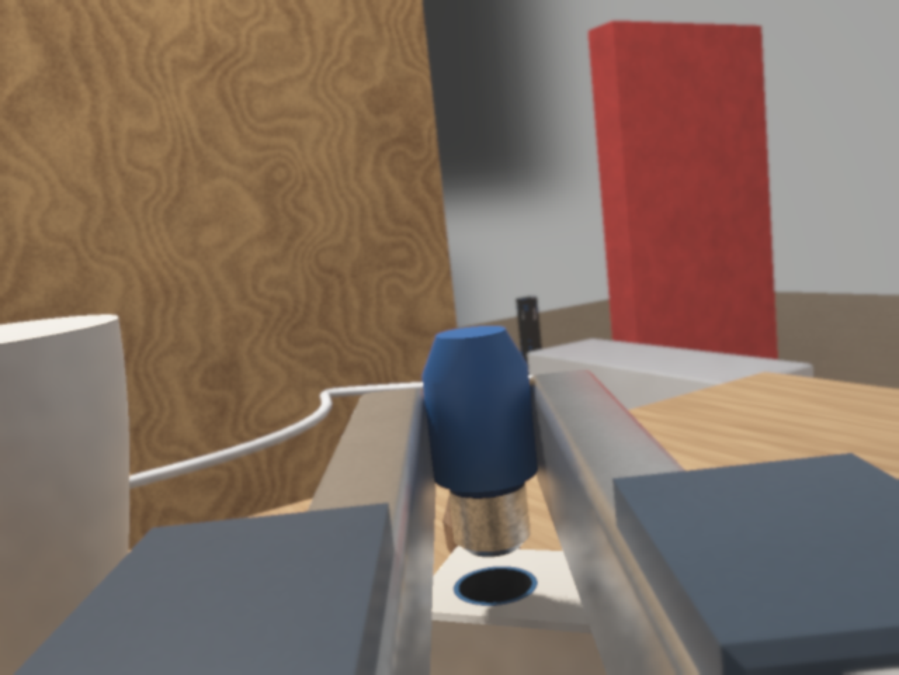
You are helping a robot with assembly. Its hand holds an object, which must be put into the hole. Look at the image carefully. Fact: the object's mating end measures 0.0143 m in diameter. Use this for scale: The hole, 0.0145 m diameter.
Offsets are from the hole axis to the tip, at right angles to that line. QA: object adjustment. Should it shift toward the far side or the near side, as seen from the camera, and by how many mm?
Far side, 5.9 mm
